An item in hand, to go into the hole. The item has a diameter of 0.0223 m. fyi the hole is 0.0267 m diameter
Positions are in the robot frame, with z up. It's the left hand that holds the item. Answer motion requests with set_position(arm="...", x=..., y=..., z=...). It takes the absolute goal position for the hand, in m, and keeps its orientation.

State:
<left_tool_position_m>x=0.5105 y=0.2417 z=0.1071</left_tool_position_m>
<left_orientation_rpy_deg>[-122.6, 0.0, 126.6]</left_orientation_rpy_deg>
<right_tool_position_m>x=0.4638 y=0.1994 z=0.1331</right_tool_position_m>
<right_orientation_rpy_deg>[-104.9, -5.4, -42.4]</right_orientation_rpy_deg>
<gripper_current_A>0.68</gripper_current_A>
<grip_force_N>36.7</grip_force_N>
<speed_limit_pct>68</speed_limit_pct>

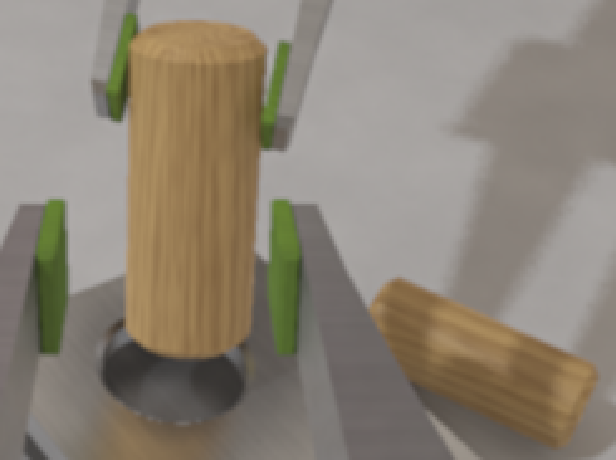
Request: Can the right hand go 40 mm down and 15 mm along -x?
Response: set_position(arm="right", x=0.4488, y=0.1994, z=0.0931)
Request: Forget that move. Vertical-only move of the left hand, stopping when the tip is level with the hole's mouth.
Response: set_position(arm="left", x=0.5105, y=0.2417, z=0.1009)
